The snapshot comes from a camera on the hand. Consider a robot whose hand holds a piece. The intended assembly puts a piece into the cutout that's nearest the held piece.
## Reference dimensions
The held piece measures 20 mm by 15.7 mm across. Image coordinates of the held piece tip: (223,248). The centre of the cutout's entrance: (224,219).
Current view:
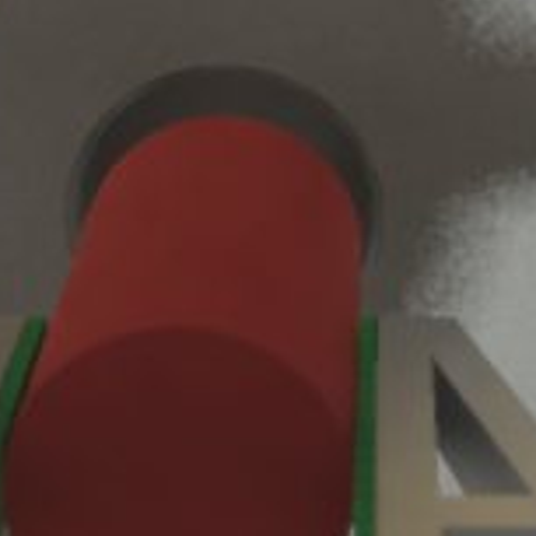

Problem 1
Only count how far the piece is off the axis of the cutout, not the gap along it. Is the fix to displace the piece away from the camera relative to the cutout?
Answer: Yes

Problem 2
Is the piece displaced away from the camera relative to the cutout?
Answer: No

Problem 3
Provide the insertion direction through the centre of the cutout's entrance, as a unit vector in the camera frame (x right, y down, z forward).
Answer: [0.01, -0.17, 0.99]

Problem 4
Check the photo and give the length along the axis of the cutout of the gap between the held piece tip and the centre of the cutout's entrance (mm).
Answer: 8.2 mm

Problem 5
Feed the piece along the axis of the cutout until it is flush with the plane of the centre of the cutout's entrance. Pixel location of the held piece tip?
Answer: (231,207)

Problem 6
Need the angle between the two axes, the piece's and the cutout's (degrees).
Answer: 0 degrees
